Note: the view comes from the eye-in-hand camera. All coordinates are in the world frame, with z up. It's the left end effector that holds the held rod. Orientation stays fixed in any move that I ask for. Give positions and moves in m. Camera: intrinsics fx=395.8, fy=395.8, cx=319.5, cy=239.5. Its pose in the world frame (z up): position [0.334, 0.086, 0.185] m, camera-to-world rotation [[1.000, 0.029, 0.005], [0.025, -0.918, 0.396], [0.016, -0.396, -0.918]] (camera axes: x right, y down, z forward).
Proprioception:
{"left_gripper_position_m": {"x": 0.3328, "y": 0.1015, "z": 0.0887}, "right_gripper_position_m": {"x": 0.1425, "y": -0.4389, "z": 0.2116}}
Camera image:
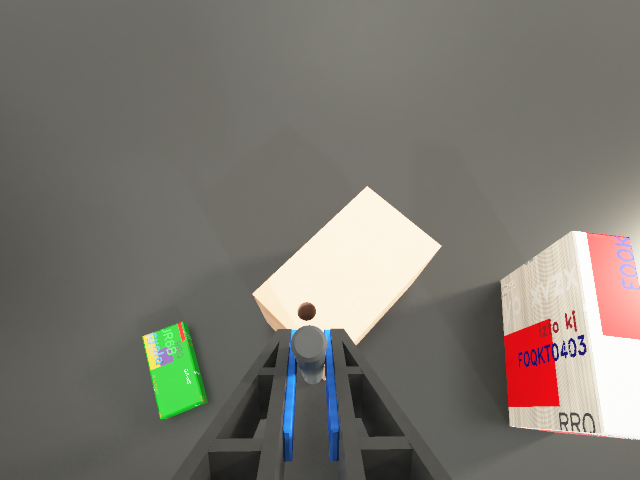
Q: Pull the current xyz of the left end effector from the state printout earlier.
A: {"x": 0.3328, "y": 0.1015, "z": 0.0887}
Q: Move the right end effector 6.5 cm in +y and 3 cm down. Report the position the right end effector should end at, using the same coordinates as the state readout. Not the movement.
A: {"x": 0.1425, "y": -0.3739, "z": 0.1816}
